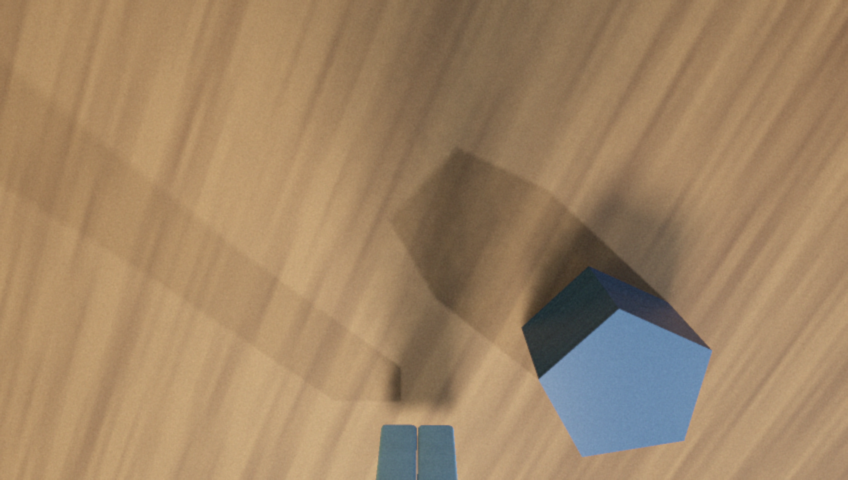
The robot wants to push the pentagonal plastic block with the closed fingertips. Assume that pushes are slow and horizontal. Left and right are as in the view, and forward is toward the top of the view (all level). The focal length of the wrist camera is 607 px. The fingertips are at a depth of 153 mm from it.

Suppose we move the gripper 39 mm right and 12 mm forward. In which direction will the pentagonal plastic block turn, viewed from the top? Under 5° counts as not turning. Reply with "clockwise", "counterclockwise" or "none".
counterclockwise

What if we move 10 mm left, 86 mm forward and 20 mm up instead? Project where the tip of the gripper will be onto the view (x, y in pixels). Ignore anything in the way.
[356, 101]

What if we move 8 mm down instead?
[417, 423]

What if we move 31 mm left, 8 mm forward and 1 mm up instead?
[291, 417]
